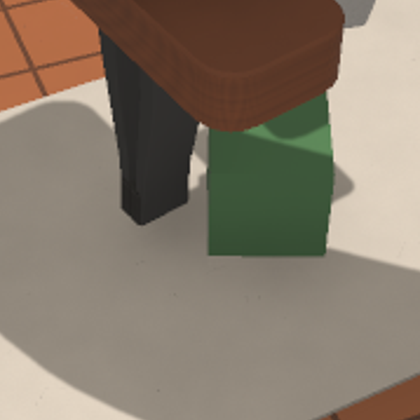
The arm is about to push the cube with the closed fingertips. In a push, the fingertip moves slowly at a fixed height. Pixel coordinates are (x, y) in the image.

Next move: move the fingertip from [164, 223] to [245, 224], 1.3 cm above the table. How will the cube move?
It slides, and turns counterclockwise by about 35° (seen from above).
